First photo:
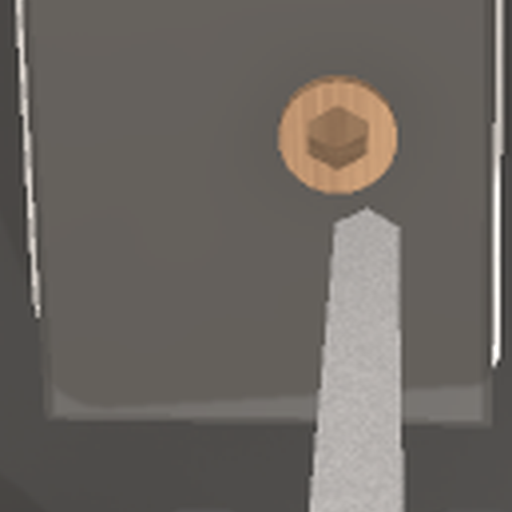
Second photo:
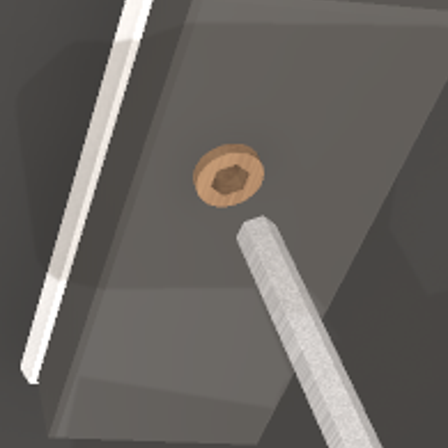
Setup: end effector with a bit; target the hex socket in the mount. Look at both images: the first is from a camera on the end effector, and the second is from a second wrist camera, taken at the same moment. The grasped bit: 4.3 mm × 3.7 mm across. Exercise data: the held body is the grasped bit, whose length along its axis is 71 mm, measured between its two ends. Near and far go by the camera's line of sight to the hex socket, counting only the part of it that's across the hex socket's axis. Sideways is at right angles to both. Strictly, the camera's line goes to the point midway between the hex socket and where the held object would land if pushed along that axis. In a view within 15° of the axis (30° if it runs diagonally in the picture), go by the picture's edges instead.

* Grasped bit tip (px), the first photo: (365,240)
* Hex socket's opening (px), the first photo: (337,138)
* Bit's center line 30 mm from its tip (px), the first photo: (358,452)
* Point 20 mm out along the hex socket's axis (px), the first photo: (344,232)
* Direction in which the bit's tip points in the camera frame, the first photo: [0.22, -0.25, 0.94]
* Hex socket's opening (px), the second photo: (230,180)
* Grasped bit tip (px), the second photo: (255,229)
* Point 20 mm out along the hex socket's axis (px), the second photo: (275,296)
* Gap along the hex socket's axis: 12.7 mm
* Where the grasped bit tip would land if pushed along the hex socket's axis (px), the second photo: (226,158)
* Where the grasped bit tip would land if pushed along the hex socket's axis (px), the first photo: (359,180)
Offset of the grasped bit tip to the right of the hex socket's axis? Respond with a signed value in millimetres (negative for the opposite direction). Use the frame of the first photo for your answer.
1.2
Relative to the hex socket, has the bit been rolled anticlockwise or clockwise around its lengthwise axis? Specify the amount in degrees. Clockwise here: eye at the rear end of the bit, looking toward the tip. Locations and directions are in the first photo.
Clockwise, 3 degrees
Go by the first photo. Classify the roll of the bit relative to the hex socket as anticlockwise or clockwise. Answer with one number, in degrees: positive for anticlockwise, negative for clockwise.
-3
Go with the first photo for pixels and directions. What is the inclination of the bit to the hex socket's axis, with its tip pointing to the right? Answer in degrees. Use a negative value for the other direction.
3
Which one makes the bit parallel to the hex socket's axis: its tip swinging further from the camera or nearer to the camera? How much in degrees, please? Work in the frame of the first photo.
0 degrees
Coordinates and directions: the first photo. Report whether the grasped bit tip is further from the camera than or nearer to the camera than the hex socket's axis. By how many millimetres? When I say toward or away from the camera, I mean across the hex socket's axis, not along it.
Further, 3.1 mm
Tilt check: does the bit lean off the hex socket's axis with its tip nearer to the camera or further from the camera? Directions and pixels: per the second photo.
Nearer
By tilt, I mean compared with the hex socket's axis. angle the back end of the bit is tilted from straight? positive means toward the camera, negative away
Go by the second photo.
-2°
